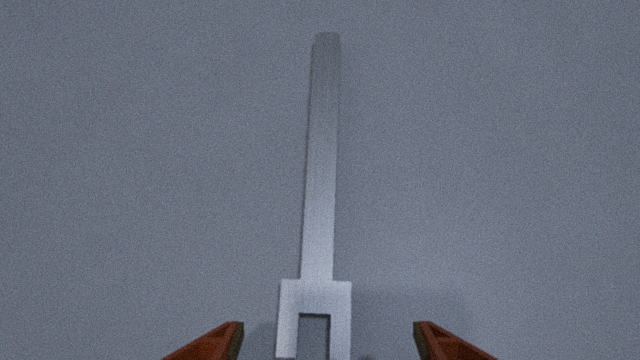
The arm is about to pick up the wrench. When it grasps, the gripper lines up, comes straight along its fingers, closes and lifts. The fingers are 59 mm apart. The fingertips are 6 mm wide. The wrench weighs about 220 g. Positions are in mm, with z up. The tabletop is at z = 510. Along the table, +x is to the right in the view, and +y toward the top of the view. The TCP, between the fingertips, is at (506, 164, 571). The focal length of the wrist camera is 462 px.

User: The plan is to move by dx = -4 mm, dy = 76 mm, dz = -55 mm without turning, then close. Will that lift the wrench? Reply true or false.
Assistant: true

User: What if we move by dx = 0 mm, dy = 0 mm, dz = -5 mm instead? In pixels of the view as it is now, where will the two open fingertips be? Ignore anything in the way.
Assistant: (246, 329) and (410, 329)

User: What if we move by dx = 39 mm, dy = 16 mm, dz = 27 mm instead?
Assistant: (359, 267) and (552, 267)
